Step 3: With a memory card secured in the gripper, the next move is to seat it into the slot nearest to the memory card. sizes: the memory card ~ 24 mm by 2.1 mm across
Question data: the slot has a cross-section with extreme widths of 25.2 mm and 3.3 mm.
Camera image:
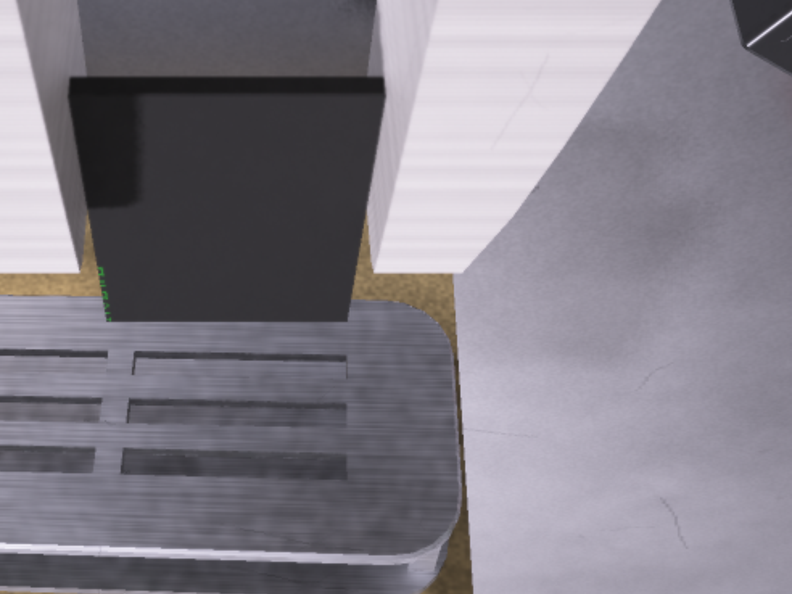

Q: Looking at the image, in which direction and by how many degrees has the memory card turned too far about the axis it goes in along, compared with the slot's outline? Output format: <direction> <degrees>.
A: counterclockwise 3
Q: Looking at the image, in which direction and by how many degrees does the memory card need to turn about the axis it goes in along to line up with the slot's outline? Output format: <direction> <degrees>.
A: clockwise 3
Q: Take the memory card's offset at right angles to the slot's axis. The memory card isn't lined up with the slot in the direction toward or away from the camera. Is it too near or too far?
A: Too far
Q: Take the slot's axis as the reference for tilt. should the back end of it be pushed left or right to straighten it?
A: left
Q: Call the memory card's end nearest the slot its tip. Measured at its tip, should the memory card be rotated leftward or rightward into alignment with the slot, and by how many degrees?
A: Rightward, 3°
